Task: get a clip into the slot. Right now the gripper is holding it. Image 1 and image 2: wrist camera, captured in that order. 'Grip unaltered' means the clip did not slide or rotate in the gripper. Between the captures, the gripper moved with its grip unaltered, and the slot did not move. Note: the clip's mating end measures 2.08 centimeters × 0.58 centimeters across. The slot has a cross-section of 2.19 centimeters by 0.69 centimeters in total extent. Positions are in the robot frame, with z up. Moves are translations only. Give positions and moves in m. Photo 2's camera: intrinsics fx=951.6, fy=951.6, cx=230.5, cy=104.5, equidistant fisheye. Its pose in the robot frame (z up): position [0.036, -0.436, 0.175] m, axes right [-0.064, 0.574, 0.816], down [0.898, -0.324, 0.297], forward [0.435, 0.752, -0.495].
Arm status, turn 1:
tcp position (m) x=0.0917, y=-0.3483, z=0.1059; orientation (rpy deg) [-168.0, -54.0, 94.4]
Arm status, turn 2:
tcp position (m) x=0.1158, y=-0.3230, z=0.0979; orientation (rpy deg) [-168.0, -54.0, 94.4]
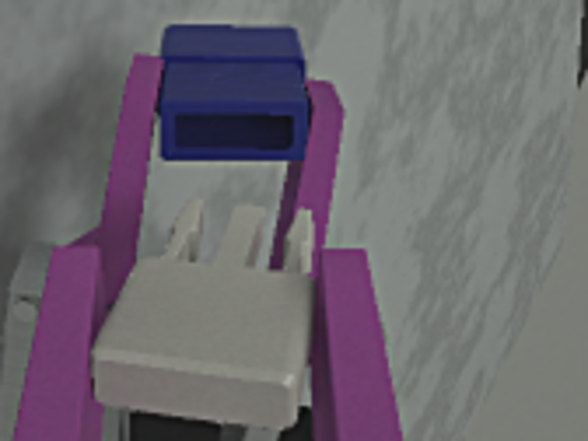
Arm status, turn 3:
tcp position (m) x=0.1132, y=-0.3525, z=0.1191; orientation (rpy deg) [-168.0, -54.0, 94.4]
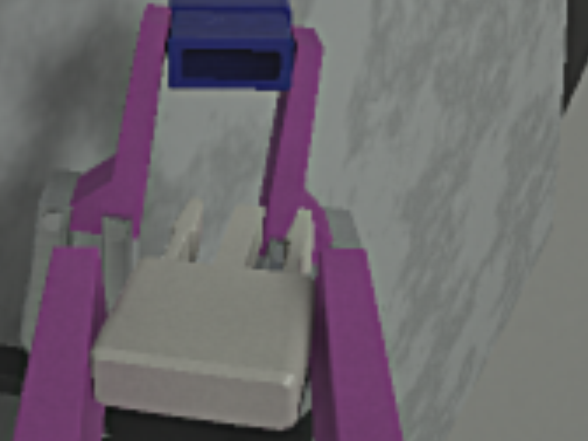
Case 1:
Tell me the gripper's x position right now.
0.1132

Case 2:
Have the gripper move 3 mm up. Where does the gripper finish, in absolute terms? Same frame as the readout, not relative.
x=0.1132, y=-0.3525, z=0.1221

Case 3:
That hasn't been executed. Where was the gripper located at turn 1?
x=0.0917, y=-0.3483, z=0.1059

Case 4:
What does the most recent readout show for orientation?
[-168.0, -54.0, 94.4]
